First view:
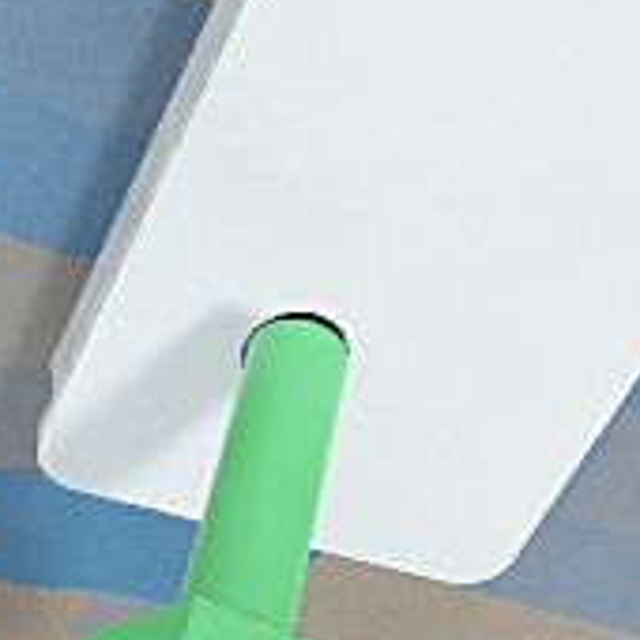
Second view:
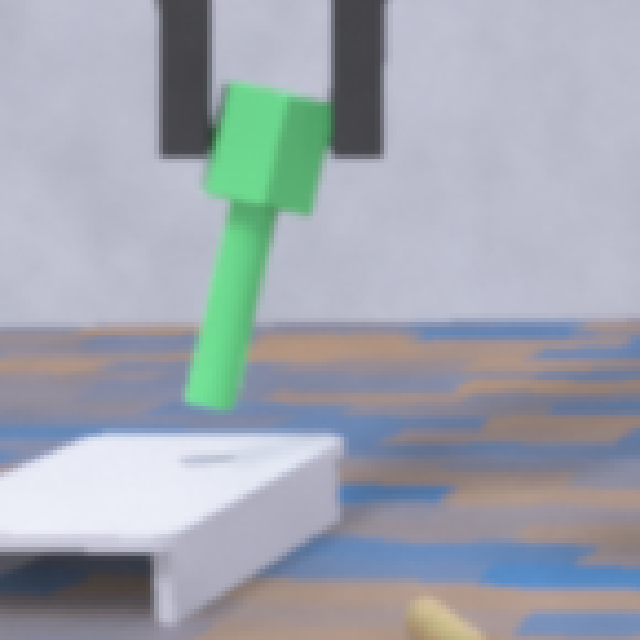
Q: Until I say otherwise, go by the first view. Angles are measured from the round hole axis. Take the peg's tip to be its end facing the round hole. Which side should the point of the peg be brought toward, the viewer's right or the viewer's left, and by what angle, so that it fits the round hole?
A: The viewer's left, 17.3°

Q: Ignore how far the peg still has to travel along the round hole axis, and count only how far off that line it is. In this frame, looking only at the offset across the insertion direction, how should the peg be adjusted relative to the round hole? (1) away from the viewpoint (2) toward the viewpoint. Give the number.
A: 1

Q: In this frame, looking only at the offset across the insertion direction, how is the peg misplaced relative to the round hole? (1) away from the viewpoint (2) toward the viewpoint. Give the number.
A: 2

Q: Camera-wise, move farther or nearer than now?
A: Farther

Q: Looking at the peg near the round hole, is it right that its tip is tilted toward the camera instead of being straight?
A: Yes

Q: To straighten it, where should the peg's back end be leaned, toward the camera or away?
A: It should be leaned toward the camera.

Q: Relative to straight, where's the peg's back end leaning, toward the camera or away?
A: It's leaning away from the camera.
